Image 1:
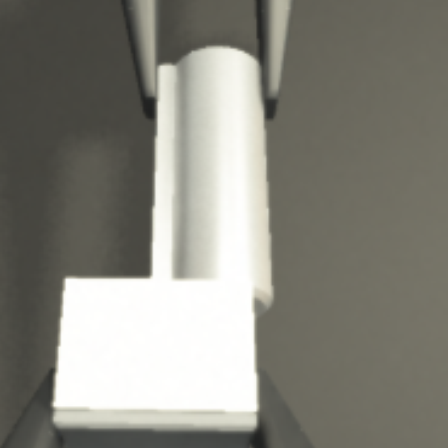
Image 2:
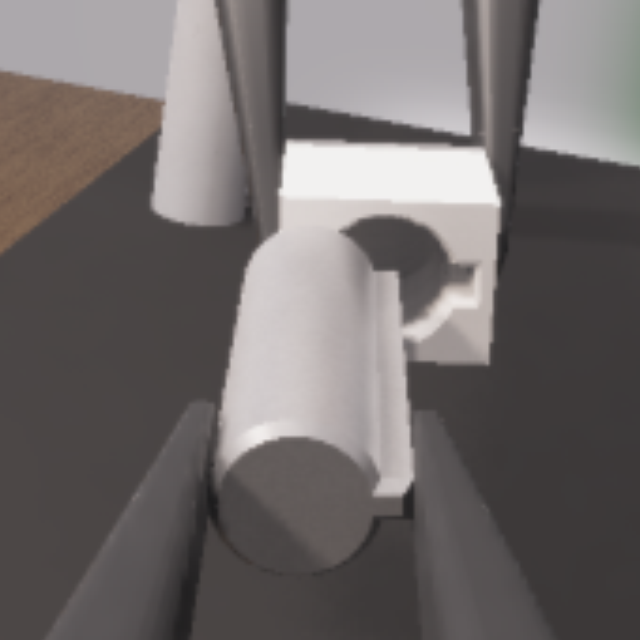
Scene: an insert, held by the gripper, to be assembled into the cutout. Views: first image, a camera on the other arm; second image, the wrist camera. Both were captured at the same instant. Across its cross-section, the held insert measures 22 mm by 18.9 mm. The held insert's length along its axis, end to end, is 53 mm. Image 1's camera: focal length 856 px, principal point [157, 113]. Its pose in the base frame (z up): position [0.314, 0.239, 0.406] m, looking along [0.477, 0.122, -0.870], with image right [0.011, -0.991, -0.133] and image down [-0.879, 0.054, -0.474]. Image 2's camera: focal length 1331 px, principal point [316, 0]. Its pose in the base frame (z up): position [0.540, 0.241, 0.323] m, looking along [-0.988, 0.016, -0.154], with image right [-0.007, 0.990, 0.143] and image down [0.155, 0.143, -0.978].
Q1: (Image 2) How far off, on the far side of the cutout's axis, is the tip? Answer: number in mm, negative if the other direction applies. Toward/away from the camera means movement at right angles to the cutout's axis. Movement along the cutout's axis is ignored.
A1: 0.2

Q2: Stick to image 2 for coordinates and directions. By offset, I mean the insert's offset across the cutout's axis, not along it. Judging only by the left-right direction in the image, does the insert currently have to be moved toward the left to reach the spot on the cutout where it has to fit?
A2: No

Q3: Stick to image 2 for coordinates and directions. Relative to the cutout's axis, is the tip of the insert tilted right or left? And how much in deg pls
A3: 0°

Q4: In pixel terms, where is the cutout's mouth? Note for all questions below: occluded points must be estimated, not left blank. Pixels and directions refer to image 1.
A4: [159, 307]

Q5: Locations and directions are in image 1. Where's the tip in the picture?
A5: [219, 308]

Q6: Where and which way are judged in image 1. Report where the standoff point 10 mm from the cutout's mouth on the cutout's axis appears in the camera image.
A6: [160, 256]

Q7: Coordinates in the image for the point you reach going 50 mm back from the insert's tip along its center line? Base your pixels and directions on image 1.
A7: [217, 82]

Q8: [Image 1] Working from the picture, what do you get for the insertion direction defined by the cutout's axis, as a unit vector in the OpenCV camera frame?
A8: [-0.02, 0.83, -0.55]

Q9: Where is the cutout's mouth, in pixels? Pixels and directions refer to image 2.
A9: [386, 281]

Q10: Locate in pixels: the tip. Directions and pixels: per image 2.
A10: [310, 283]

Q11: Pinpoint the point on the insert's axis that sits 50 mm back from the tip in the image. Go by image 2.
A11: [296, 488]

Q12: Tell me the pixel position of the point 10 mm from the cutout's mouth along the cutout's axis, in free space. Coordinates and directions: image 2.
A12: [388, 314]

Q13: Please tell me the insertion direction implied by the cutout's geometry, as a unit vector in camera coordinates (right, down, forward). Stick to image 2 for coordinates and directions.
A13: [0.02, -0.24, 0.97]

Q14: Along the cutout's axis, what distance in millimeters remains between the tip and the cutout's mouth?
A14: 0.2 mm

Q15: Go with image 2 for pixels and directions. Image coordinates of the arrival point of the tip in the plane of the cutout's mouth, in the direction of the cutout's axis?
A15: [310, 282]

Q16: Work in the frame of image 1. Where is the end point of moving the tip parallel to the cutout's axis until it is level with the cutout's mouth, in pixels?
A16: [219, 309]
